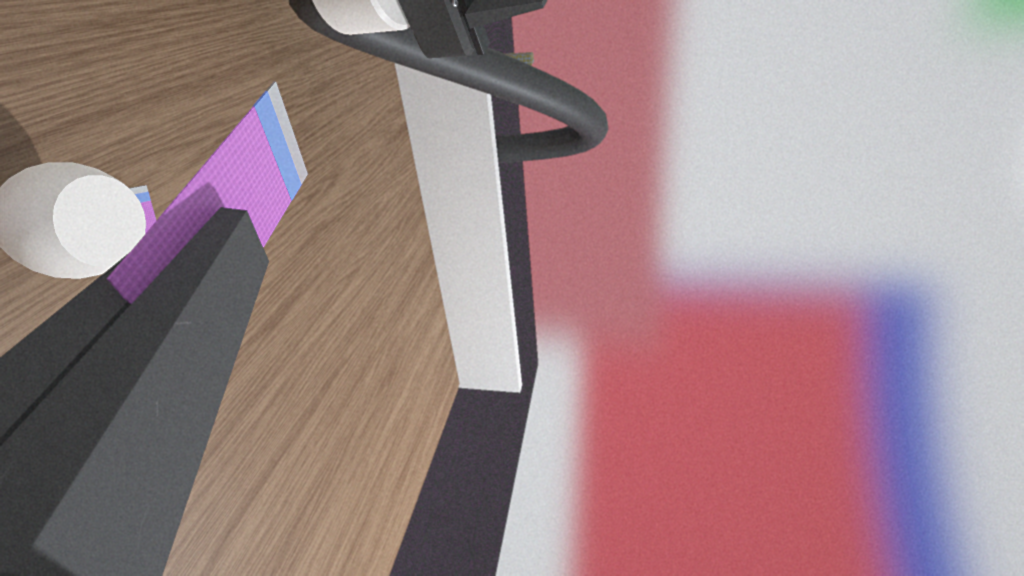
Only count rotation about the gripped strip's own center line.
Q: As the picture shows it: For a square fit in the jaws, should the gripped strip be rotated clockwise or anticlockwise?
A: Clockwise

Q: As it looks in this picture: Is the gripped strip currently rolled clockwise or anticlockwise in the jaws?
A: Anticlockwise
